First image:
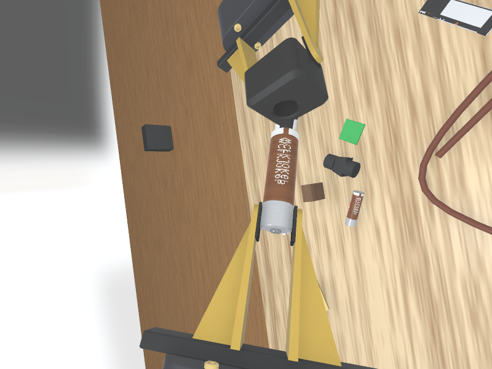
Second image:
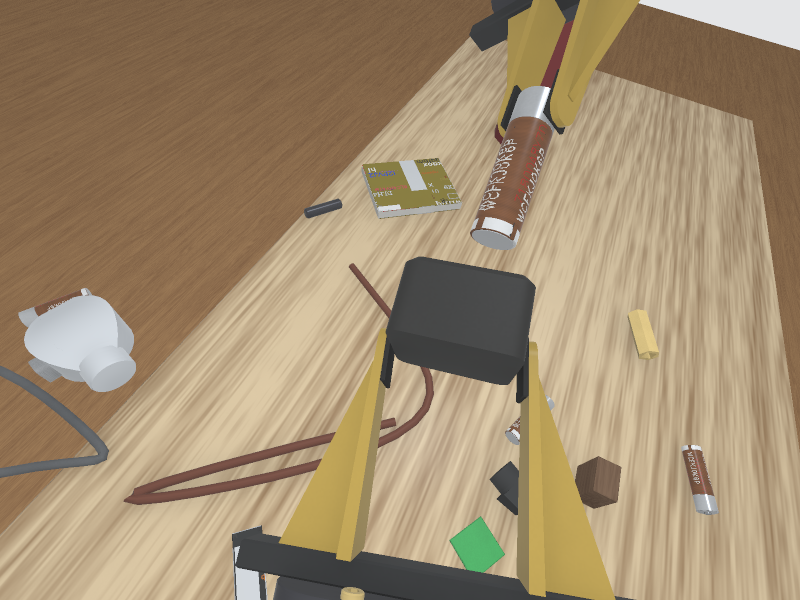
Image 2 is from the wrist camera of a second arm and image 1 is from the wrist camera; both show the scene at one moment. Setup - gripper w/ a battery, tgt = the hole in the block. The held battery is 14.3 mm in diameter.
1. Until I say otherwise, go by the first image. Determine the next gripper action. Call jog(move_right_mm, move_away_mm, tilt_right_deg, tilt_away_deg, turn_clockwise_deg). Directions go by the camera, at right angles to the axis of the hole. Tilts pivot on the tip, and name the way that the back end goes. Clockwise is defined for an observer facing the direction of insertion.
jog(2.4, 2.5, 11, 5, 0)
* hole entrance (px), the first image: (285, 110)
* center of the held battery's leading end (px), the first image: (284, 135)
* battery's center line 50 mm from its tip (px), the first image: (275, 229)
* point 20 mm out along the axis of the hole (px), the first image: (290, 142)
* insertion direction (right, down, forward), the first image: [-0.06, -0.94, 0.34]
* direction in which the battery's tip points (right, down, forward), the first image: [0.14, -0.92, 0.38]
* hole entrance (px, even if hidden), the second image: (478, 294)
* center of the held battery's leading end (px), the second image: (492, 240)
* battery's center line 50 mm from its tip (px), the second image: (539, 101)
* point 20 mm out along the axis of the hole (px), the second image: (490, 237)
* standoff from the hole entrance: 16.9 mm
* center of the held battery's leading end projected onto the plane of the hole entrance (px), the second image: (482, 290)
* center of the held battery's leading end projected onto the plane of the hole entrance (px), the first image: (281, 108)
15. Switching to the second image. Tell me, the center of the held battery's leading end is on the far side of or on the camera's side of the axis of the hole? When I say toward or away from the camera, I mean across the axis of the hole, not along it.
camera's side
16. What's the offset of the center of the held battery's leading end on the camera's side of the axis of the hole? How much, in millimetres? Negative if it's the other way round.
3.4
